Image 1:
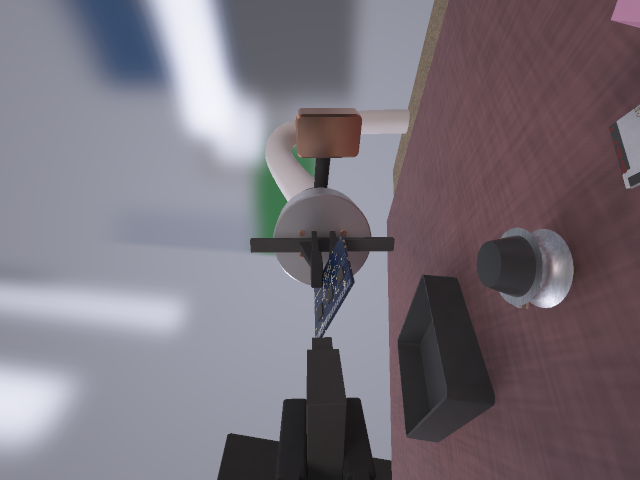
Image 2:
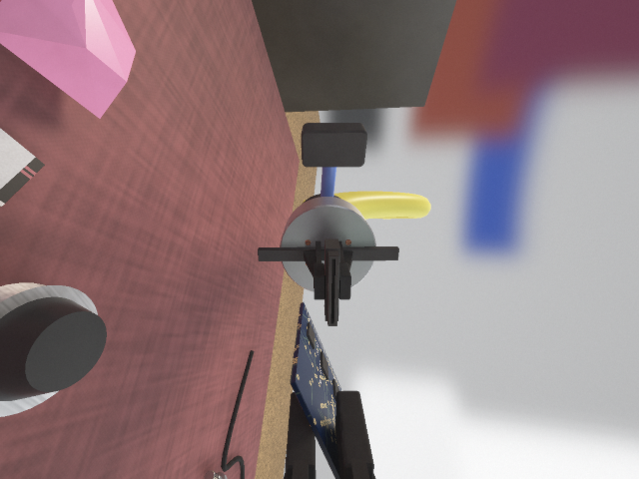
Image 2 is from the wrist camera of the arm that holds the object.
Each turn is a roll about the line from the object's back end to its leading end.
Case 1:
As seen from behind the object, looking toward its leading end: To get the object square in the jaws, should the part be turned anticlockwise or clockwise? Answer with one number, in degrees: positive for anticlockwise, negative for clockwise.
-21
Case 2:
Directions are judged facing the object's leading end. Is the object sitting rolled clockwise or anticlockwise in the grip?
Clockwise
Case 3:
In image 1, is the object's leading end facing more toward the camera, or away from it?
Toward
